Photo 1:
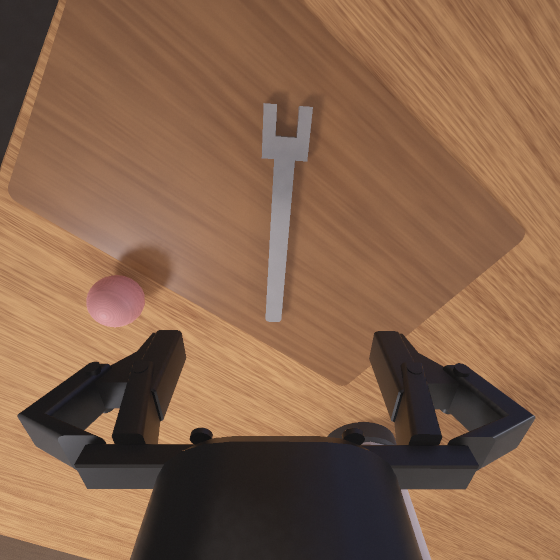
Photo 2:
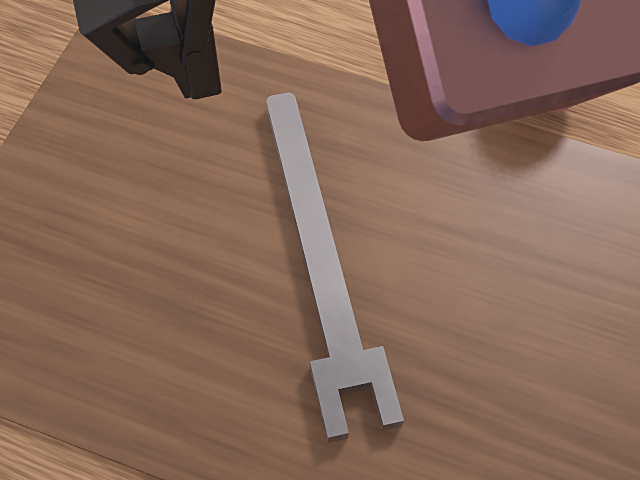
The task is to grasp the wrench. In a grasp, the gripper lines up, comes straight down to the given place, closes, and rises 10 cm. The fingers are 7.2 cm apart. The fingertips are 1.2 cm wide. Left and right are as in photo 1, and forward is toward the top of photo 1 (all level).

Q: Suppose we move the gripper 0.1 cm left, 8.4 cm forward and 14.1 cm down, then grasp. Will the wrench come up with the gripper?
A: Yes.

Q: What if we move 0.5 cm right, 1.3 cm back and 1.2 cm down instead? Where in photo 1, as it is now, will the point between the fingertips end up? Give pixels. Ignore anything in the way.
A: (288, 349)

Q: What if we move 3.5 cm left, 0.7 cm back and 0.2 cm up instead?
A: (188, 363)

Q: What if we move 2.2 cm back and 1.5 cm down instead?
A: (278, 361)

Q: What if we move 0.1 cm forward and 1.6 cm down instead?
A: (278, 317)
